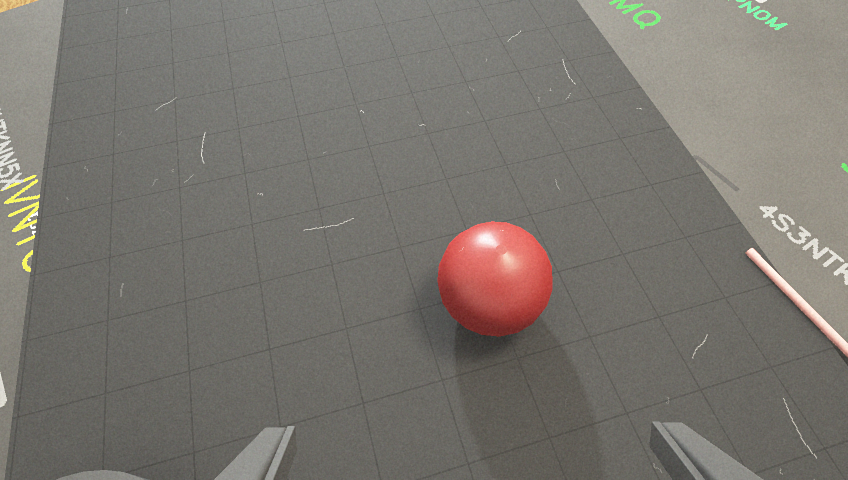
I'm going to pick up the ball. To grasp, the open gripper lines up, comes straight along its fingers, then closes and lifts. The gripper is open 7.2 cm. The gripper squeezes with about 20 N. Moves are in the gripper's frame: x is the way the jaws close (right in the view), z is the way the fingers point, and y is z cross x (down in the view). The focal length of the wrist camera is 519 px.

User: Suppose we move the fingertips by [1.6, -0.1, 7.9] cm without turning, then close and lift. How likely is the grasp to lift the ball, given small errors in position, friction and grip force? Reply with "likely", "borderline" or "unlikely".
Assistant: borderline

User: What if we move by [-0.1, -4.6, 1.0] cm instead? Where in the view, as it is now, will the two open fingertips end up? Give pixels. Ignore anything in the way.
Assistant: [290, 207] and [644, 203]

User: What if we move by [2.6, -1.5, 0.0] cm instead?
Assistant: [421, 368] and [785, 363]

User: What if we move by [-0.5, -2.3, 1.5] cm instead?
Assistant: [281, 302] and [604, 298]

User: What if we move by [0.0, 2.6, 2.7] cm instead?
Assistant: [326, 465] and [597, 461]
